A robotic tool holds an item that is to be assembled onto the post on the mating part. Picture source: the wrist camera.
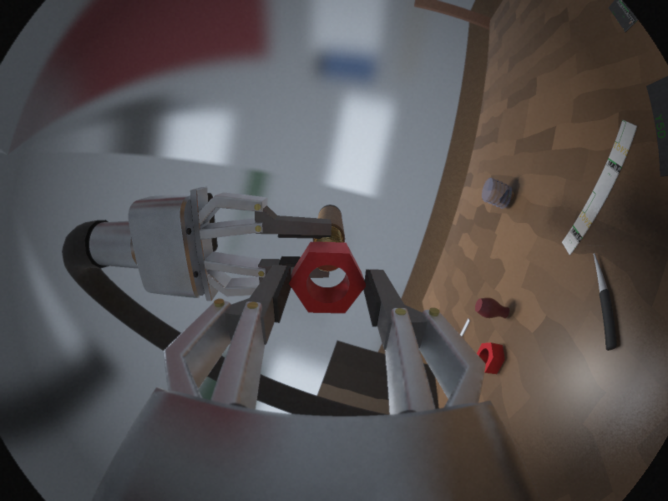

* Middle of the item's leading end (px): [327, 270]
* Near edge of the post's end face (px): [328, 241]
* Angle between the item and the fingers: 2°
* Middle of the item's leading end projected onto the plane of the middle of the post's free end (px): [327, 263]

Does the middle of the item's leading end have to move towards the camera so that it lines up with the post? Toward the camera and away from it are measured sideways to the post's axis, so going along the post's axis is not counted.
Yes

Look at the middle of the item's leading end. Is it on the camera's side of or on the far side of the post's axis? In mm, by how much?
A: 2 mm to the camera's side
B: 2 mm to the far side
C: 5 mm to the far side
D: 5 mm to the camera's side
C
